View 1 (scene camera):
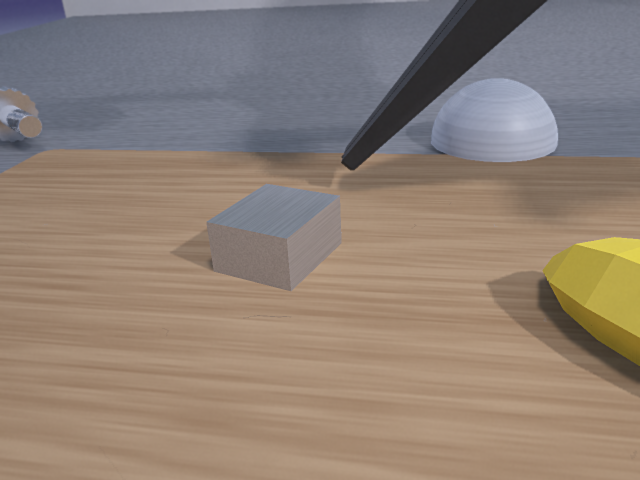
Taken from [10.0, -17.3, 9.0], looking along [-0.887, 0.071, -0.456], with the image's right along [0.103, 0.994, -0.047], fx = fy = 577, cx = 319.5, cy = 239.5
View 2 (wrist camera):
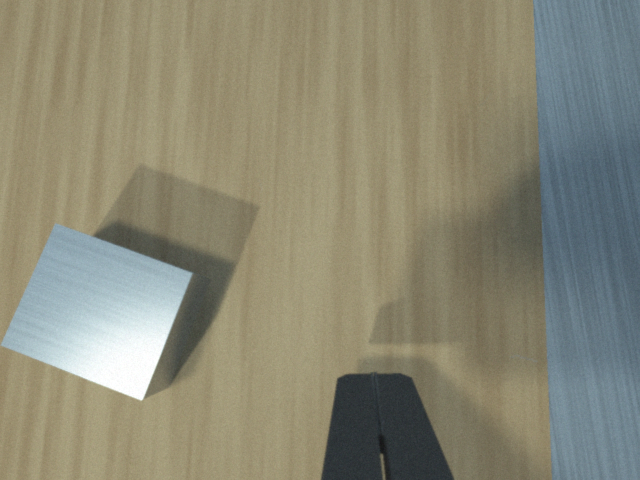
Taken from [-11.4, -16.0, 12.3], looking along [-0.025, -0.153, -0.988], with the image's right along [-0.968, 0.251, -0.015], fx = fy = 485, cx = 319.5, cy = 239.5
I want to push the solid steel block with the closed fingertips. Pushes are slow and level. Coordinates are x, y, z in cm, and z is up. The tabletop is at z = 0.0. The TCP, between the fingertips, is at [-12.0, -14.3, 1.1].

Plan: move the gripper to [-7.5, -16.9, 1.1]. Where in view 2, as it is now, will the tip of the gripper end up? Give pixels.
[148, 319]

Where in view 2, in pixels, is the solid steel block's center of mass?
[114, 309]

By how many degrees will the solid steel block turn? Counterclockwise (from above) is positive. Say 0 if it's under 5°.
0
